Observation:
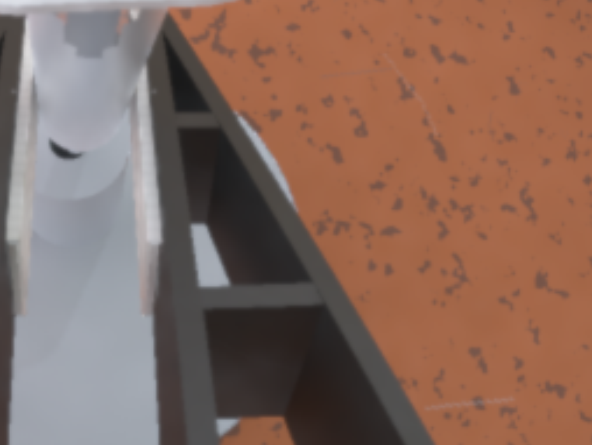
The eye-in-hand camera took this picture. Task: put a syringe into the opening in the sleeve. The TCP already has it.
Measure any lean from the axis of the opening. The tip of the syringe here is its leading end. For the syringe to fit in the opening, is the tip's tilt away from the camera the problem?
Yes
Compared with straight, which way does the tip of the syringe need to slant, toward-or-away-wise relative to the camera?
Toward the camera
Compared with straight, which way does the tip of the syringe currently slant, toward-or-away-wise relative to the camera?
Away from the camera
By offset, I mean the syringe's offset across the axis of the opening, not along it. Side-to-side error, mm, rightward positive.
1 mm
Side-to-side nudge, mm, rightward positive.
-1 mm
